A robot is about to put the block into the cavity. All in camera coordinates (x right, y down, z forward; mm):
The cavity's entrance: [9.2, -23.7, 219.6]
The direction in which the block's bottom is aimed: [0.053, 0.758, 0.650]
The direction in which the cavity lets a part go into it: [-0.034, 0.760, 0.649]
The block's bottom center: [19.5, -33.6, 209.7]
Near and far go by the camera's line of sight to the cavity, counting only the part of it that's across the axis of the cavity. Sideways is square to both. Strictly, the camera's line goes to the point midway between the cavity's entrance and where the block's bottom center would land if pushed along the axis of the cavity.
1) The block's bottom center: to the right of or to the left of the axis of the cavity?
Right
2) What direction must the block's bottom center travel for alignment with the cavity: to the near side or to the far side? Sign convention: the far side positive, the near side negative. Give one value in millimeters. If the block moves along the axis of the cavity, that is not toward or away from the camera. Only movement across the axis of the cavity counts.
0.1
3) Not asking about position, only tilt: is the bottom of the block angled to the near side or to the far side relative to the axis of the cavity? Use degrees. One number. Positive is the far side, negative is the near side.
1
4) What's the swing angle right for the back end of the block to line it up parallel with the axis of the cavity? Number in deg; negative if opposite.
5
